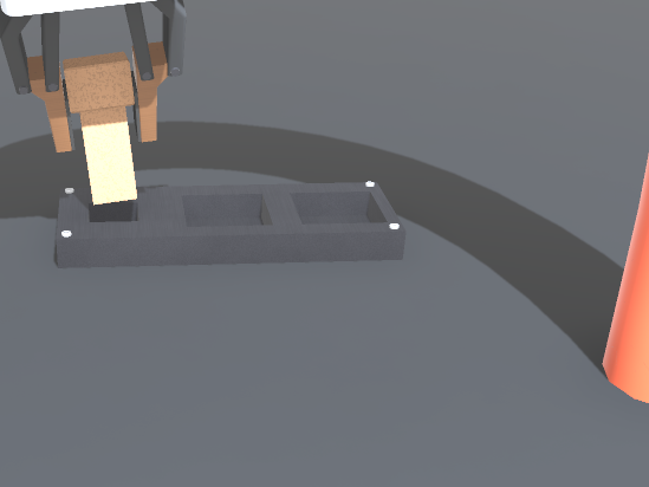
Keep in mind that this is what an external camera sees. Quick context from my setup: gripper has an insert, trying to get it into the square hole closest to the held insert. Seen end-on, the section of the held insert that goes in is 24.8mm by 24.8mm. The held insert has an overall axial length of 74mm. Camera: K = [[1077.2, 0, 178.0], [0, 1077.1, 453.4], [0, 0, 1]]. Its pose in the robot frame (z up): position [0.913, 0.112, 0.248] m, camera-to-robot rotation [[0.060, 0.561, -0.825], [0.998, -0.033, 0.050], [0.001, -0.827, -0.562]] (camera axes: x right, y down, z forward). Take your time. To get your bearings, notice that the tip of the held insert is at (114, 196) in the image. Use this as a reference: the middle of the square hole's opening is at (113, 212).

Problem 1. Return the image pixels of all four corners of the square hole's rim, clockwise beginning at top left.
(88, 203), (137, 202), (138, 221), (88, 222)
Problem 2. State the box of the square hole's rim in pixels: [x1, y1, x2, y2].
[88, 202, 138, 222]
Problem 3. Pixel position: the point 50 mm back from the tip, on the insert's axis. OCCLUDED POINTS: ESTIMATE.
(101, 106)
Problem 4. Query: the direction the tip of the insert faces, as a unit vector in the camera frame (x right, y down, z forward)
[0.11, 0.87, 0.48]
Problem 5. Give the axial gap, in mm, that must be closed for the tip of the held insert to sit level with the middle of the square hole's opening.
7 mm
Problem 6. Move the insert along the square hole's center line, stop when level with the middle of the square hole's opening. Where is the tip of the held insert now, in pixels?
(114, 208)
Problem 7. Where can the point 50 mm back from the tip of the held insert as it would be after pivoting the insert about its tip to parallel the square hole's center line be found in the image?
(111, 107)
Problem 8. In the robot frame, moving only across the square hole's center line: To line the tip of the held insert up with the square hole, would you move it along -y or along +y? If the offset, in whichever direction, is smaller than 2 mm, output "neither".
neither
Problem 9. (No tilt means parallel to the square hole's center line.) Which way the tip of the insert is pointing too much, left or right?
It points too much to the right.
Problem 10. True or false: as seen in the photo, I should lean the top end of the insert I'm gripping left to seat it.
False
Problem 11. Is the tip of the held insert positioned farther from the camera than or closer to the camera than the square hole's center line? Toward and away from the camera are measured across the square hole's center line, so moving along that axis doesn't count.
Farther
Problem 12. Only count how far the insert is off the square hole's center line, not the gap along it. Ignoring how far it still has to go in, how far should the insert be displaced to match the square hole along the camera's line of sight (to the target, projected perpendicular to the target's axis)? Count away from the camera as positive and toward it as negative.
-6 mm
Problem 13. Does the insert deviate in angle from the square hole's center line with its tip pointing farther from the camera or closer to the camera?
Closer
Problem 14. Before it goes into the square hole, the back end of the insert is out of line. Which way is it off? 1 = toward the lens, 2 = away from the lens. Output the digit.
2
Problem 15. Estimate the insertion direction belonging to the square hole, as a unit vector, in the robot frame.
[0.00, 0.00, -1.00]
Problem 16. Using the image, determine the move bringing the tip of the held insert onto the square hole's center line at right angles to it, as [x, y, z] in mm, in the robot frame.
[6.3, -0.8, 0.0]
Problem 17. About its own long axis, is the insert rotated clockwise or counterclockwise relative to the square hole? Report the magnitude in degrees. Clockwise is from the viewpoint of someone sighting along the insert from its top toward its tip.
Counterclockwise, 3.4°
